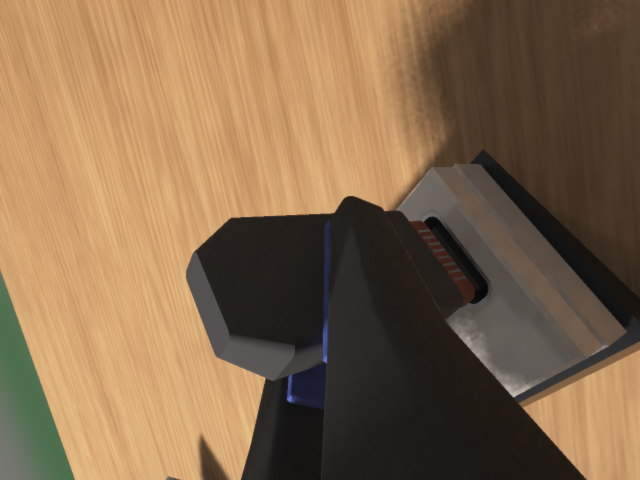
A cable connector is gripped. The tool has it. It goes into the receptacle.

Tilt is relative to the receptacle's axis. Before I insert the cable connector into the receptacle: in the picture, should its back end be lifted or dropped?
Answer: Dropped
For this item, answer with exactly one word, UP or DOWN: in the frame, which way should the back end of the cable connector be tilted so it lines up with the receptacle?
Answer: DOWN
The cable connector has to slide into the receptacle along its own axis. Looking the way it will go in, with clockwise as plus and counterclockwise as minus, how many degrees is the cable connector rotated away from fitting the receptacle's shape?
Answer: -2.1°
